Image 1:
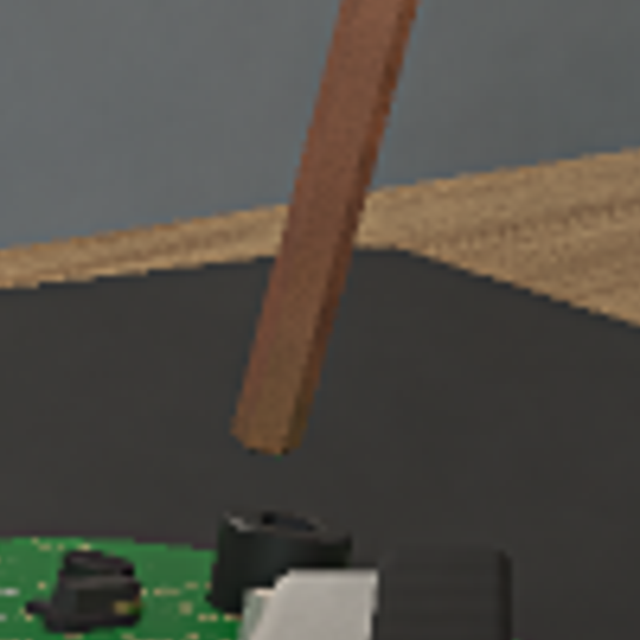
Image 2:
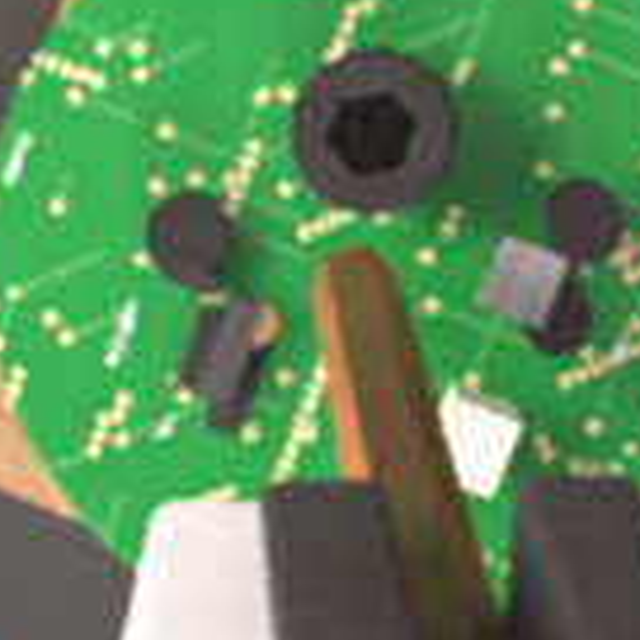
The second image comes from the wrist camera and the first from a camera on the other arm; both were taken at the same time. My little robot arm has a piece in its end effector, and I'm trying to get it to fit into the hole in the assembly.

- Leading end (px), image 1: (265,442)
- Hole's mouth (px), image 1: (288,522)
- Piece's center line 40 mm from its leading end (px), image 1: (361,74)
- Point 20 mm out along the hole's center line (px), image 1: (324,341)
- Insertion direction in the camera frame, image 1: [-0.19, 0.98, 0.01]
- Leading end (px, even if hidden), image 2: (354,282)
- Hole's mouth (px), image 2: (372,133)
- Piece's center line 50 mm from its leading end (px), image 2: (426,581)
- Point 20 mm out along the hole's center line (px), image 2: (366,148)
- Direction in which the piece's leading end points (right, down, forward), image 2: [0.01, -0.26, 0.96]
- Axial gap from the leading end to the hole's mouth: 10 mm
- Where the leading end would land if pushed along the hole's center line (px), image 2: (358,266)
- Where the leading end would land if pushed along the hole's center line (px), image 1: (246,536)
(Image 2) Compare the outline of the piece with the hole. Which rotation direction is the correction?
Clockwise
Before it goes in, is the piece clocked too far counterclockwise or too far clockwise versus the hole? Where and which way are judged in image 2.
counterclockwise
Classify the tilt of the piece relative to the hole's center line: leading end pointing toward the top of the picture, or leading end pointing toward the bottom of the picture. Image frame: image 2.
Up
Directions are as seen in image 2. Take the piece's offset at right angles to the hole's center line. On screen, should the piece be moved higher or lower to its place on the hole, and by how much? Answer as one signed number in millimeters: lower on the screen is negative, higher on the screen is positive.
+11 mm
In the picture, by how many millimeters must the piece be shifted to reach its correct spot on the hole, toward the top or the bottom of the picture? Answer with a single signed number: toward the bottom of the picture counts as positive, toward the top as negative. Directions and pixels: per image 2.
-11 mm
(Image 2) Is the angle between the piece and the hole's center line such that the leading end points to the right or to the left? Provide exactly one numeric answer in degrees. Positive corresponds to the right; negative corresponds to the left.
-7
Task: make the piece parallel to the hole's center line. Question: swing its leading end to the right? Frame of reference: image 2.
Yes
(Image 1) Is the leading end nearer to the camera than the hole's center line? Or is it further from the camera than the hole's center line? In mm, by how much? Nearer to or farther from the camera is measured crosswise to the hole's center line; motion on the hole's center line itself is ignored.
Nearer, 11 mm
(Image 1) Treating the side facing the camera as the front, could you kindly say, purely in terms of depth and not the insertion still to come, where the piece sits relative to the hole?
In front of it
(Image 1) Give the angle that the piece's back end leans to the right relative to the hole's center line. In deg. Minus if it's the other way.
3
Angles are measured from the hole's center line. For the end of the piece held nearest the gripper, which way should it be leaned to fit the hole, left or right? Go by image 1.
left
